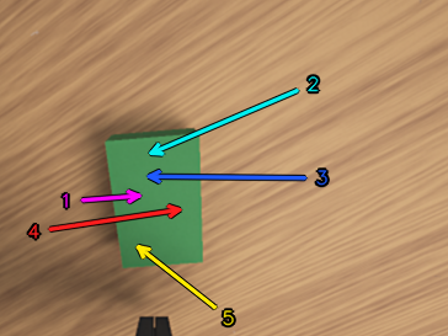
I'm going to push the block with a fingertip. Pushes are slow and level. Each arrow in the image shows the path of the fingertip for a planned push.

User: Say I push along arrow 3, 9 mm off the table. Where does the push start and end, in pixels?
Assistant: From (304, 177) to (149, 176)

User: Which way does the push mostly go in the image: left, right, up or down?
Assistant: left

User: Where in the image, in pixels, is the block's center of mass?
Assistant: (157, 198)

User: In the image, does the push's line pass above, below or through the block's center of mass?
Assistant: Above it

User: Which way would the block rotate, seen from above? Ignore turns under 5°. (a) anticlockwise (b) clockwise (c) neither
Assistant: a
